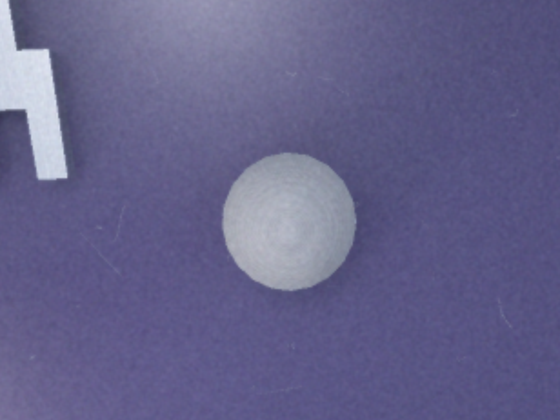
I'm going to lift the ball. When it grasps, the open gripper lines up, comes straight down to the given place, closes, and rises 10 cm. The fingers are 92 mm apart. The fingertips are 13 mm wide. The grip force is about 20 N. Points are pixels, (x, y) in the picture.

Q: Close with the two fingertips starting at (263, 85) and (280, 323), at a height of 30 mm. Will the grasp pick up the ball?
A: Yes.
